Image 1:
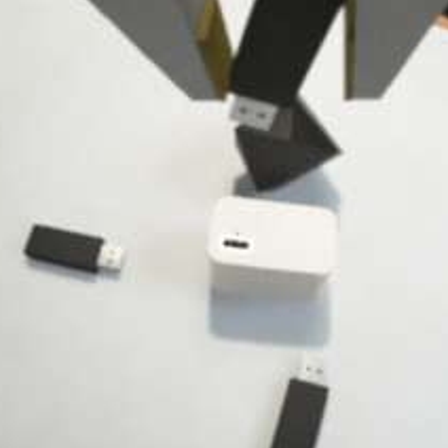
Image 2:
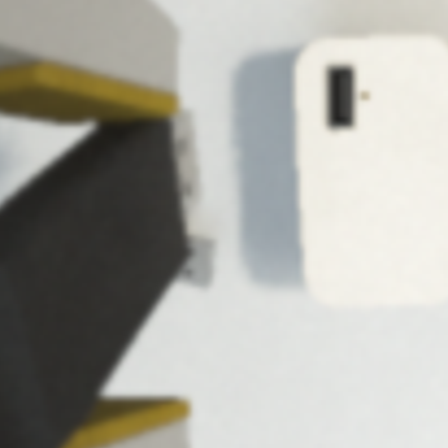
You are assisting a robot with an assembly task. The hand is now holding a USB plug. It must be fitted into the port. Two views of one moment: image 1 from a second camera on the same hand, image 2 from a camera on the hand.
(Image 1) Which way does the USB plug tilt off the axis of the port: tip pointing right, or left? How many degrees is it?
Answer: 11° left
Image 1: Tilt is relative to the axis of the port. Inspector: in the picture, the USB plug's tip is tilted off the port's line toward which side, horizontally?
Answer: Left
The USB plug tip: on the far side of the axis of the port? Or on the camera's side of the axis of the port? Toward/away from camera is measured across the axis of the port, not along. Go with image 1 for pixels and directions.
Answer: camera's side
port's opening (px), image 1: [236, 244]
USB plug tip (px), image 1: [248, 119]
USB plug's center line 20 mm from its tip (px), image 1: [267, 71]
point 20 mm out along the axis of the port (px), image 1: [237, 222]
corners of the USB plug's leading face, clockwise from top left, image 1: [229, 109], [268, 119], [267, 130], [227, 120]
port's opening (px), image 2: [340, 96]
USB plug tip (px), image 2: [181, 154]
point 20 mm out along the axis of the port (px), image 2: [322, 103]
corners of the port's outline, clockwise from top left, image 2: [328, 67], [351, 66], [352, 126], [329, 127]
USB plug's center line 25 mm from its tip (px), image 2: [112, 229]
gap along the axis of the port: 89.1 mm
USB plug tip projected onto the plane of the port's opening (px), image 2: [317, 105]
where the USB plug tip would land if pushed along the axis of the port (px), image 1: [238, 254]
